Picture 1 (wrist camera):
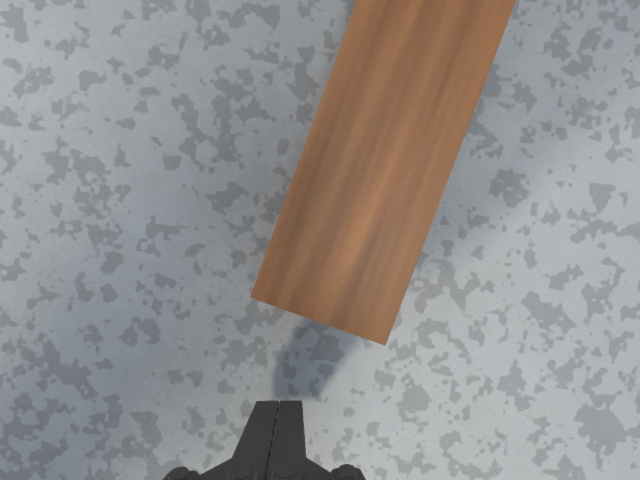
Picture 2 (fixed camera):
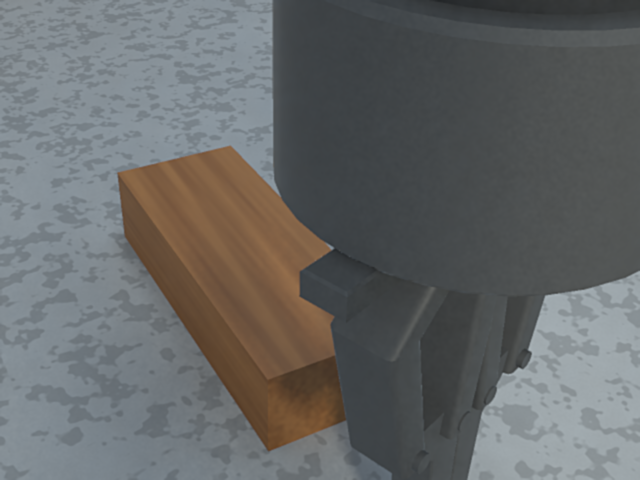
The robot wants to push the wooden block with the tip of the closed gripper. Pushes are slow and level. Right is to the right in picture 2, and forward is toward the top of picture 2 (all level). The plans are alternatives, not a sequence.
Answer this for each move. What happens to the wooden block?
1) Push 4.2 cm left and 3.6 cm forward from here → It slides, and turns clockwise by about 5° (seen from above).
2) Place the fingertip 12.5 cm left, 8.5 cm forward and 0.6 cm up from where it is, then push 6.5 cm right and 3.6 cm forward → It slides, and turns clockwise by about 30° (seen from above).
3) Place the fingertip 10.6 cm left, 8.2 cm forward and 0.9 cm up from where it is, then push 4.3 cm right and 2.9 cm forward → It slides, and turns clockwise by about 25° (seen from above).
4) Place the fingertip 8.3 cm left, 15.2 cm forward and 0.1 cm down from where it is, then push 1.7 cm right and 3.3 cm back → It slides along with almost no turn.
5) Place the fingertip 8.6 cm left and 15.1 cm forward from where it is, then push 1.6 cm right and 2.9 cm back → It slides along with almost no turn.
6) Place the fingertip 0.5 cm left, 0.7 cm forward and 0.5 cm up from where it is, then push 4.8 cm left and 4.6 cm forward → It slides, and turns clockwise by about 10° (seen from above).
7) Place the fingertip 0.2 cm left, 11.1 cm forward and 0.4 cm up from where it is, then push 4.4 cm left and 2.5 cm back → It slides along with almost no turn.
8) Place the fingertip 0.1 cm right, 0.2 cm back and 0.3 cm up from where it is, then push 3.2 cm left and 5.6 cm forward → It slides along with almost no turn.
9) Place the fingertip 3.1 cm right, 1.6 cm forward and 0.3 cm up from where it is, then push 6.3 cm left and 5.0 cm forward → It slides along with almost no turn.
